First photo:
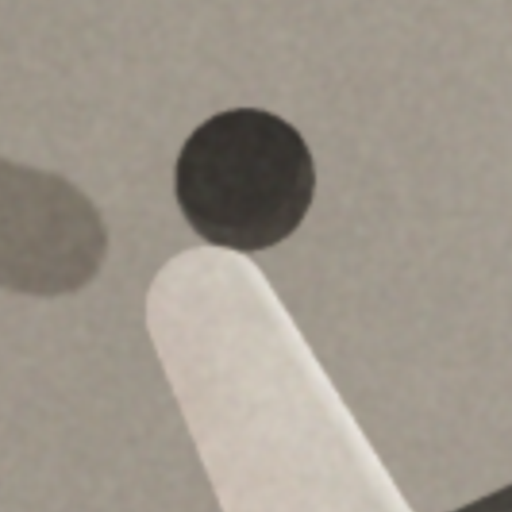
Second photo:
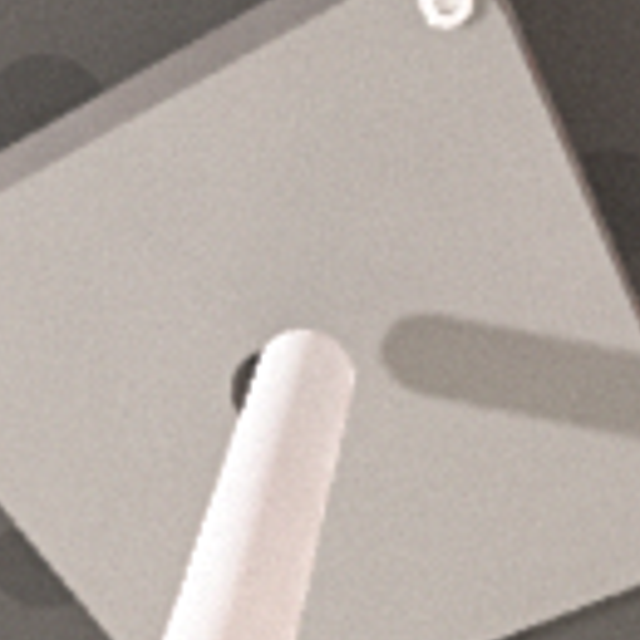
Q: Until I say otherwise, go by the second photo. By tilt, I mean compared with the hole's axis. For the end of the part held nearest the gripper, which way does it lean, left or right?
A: left
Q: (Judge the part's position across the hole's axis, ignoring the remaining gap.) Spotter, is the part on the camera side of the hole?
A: Yes
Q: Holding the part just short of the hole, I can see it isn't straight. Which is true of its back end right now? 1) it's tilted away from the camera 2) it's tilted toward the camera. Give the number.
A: 2
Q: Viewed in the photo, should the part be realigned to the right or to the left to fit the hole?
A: Left
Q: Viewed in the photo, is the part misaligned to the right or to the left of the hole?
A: Right
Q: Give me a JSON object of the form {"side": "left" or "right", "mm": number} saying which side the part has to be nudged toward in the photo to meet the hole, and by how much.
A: {"side": "left", "mm": 3.5}
